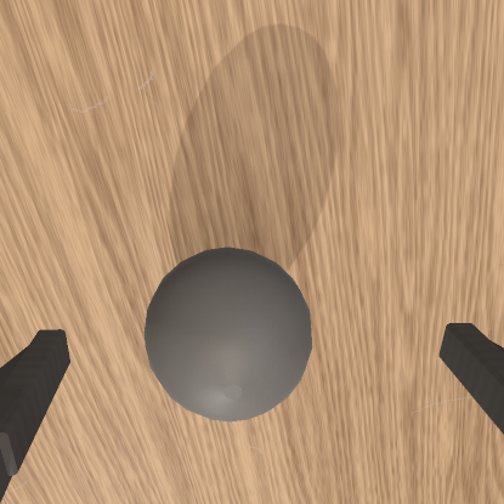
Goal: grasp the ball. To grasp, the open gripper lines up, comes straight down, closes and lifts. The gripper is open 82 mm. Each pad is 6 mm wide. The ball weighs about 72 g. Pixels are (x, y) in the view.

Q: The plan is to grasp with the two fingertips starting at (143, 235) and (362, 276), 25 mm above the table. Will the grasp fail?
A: Yes.
